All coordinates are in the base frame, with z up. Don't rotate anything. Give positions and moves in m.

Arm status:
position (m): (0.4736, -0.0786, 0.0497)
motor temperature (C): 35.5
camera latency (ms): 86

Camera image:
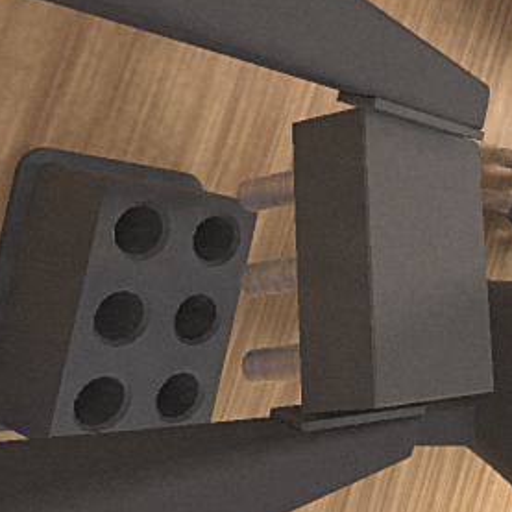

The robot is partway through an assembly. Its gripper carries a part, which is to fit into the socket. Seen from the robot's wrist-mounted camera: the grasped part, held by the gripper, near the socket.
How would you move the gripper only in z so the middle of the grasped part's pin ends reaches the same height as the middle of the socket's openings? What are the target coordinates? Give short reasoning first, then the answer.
Now at (0.4736, -0.0786, 0.0497)
Move by (0.0000, 0.0000, -0.0126)
x: 0.4736 + 0.0000 = 0.4736
y: -0.0786 + 0.0000 = -0.0786
z: 0.0497 - 0.0126 = 0.0371
Answer: (0.4736, -0.0786, 0.0371)
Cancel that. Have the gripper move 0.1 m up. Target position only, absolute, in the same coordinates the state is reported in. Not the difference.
(0.4736, -0.0786, 0.1497)
